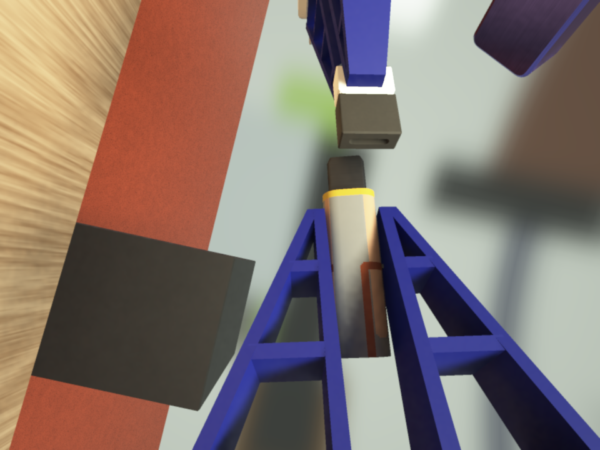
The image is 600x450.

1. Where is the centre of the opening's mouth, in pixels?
[369, 141]

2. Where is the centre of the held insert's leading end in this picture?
[344, 157]

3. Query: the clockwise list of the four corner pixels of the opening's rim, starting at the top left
[350, 138], [390, 139], [387, 144], [348, 144]

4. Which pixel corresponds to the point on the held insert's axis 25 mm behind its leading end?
[352, 246]

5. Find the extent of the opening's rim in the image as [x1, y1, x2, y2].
[348, 138, 390, 144]

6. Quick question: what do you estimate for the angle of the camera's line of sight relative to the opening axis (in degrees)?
54.5

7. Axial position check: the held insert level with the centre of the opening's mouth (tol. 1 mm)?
yes

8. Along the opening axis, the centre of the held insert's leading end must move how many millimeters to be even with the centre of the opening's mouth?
0.6 mm

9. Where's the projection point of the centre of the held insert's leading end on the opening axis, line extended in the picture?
[369, 143]

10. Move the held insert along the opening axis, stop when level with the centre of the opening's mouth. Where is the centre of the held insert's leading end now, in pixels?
[344, 155]

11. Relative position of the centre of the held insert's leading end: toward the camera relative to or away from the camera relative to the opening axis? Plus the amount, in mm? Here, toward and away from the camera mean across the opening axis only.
4.9 mm away

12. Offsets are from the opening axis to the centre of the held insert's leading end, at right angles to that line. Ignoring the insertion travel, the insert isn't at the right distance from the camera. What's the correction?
Bring it closer to the camera.

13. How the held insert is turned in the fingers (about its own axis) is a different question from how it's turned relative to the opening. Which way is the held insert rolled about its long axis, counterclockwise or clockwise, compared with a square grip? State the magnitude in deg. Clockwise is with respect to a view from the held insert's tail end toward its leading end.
5.7 deg counterclockwise

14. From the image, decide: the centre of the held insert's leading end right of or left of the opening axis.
left

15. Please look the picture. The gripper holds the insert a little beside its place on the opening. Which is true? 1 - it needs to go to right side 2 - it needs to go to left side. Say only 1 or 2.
1

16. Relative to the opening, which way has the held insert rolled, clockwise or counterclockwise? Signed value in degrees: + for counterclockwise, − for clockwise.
8.2

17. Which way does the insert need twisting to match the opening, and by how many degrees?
Clockwise, 8.2°

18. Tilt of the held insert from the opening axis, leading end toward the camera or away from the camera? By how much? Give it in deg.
5.8 deg toward

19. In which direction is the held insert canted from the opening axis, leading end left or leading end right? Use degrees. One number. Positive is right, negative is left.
0.4
